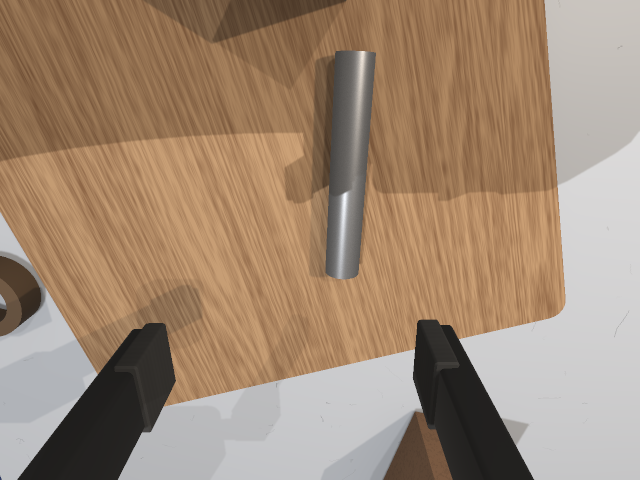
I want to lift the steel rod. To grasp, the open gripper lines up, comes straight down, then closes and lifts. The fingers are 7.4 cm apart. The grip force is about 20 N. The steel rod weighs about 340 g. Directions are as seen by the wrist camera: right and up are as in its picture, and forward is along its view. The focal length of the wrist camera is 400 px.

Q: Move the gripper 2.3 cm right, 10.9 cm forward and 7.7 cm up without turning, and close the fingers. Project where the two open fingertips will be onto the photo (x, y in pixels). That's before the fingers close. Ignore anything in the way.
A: [280, 166] and [409, 164]

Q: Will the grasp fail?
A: No
